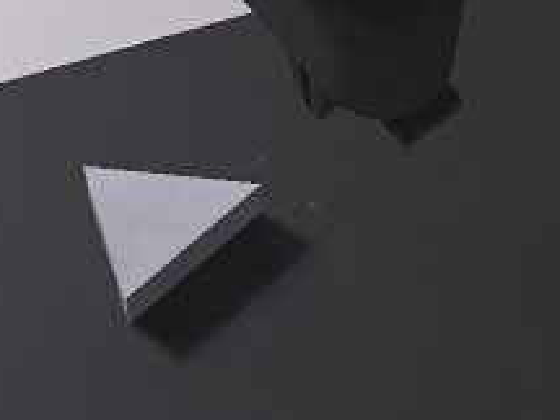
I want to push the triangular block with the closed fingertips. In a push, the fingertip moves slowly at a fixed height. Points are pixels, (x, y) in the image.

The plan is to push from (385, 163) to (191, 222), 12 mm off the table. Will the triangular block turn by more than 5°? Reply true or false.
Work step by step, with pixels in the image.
In the image, it goes mostly left.
The center of mass is at (158, 229).
The push's line passes through the center of mass.
Pushing left, through the center of mass, slides it with almost no turn.
Answer: false
